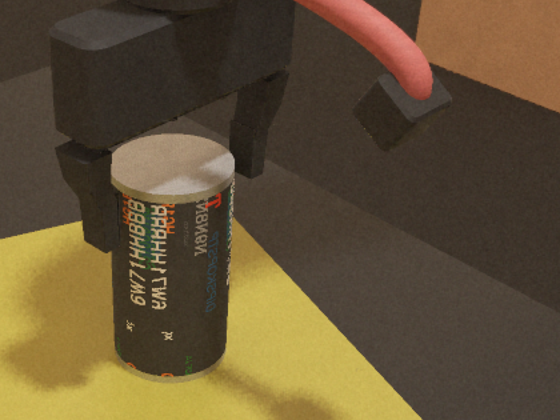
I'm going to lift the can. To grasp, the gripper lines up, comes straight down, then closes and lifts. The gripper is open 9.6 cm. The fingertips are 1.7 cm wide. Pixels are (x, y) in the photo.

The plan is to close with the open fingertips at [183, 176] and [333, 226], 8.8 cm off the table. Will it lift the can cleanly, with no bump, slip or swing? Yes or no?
No
